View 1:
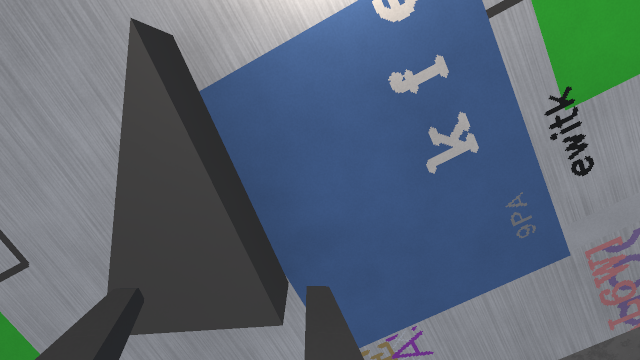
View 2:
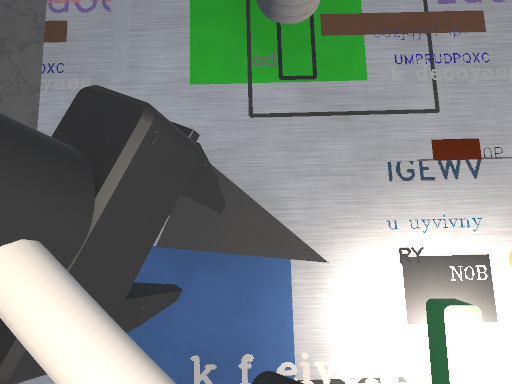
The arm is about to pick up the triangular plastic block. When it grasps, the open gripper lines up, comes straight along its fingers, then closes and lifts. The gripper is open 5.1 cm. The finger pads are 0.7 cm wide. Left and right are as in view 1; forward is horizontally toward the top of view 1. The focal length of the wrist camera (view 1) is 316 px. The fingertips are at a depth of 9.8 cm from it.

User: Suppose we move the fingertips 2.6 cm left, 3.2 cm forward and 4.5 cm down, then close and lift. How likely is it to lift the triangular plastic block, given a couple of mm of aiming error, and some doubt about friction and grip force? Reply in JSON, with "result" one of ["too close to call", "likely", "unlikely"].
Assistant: {"result": "likely"}
